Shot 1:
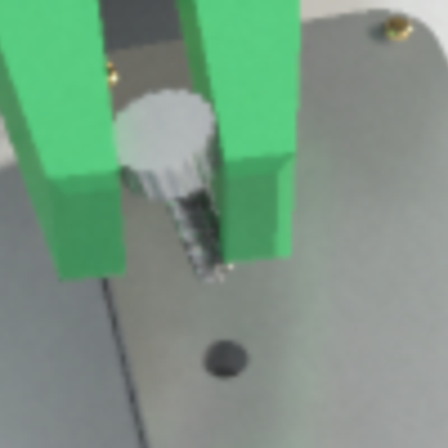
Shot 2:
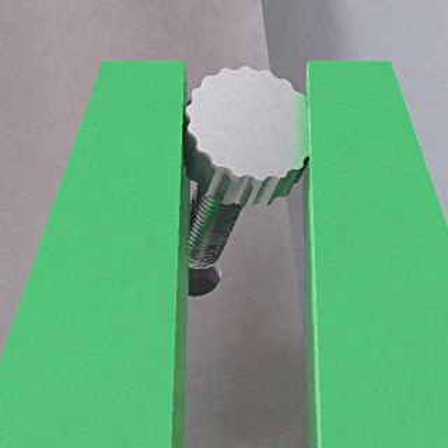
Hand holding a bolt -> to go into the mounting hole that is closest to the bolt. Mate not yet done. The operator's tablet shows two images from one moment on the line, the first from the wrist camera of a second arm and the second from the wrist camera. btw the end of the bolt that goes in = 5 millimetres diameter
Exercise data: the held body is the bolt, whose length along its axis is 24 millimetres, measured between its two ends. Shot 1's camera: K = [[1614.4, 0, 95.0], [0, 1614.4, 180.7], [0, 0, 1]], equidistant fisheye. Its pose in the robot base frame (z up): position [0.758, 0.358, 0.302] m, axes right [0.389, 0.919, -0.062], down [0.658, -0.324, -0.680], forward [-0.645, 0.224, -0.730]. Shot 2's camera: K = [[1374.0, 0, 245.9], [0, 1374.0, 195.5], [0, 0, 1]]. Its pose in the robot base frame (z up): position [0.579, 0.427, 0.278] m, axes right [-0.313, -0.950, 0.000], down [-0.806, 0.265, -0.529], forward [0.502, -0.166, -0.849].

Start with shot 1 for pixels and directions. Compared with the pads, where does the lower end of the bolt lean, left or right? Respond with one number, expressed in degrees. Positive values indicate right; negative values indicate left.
13.6
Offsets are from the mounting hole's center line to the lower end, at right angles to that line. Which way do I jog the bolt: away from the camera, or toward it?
toward
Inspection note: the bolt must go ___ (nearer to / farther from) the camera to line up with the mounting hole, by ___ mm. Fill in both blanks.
Nearer to, 4.1 mm
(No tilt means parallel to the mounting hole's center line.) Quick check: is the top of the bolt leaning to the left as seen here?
Yes.
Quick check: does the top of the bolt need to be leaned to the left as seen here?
No.
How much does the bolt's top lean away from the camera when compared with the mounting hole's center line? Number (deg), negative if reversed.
-0.9
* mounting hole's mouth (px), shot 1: (224, 359)
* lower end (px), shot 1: (214, 265)
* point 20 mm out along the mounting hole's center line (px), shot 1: (224, 253)
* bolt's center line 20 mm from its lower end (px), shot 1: (169, 153)
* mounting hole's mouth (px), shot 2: (195, 273)
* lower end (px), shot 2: (197, 248)
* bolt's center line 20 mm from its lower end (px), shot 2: (242, 145)
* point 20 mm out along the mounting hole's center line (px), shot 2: (189, 177)
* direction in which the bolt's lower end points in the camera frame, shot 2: [-0.23, 0.50, 0.83]
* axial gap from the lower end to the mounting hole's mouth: 13.0 mm
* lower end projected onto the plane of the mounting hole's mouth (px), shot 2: (200, 306)
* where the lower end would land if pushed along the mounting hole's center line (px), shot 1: (214, 332)
